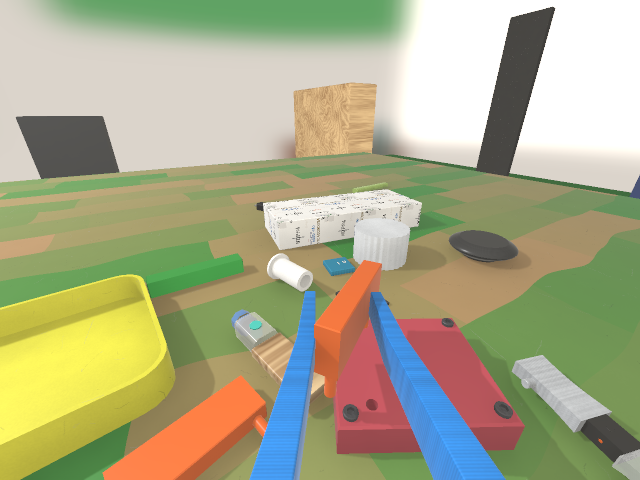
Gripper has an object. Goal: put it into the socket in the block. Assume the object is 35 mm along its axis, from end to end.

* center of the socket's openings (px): (363, 361)
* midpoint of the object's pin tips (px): (349, 354)
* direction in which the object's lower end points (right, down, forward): [-0.03, 0.93, 0.36]
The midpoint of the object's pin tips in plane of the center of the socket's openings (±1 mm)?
no
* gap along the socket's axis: 10.2 mm
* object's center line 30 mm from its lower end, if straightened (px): (352, 299)
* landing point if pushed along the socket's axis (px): (348, 371)
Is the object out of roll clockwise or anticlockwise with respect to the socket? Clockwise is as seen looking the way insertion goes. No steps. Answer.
clockwise
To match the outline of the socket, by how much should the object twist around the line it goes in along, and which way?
Anticlockwise, 26°.
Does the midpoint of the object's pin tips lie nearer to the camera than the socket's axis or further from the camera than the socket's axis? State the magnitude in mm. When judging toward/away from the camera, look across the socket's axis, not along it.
nearer, 7.0 mm
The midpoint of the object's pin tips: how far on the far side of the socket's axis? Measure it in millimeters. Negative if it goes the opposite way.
-7.0
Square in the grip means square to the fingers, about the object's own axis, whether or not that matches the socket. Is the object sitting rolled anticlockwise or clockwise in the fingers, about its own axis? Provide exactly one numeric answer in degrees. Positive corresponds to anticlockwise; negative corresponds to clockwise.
-26
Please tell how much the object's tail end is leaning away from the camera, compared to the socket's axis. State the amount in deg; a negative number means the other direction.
+4
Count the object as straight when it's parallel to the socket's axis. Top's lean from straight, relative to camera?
4° away from the camera.
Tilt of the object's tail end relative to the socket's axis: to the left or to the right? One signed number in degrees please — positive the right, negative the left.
+1
